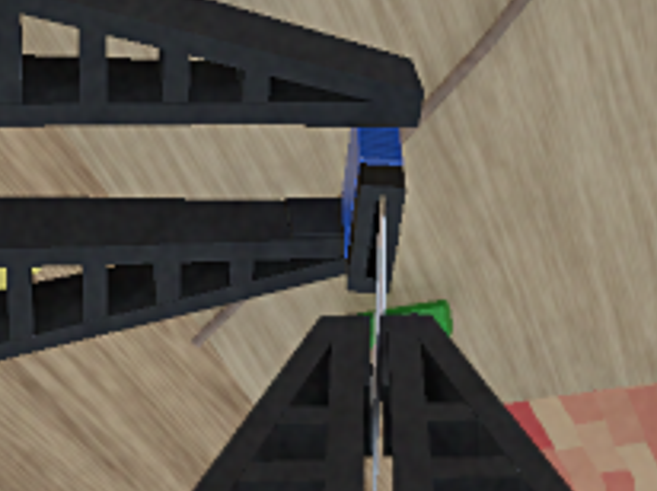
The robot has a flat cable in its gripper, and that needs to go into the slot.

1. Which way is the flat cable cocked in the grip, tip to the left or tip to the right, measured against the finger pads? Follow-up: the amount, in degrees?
right, 2.6 degrees
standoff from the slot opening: 13.8 mm
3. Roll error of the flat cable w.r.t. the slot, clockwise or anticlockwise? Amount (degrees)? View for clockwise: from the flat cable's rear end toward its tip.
anticlockwise, 8.2 degrees
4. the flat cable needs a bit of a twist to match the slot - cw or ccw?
cw
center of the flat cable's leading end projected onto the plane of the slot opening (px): (378, 172)
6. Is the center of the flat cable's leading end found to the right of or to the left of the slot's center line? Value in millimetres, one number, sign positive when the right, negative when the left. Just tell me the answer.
1.0
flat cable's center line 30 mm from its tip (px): (375, 412)
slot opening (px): (375, 241)
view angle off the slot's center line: 37.2 degrees
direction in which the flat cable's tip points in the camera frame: [0.05, -0.67, 0.74]
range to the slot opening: 18.3 cm
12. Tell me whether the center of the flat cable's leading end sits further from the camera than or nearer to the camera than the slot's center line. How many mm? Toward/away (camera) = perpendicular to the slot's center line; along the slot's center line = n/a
nearer, 10.9 mm
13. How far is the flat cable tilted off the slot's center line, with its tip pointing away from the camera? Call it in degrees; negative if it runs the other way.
0.7
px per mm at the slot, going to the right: 7.6
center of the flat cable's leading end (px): (383, 238)
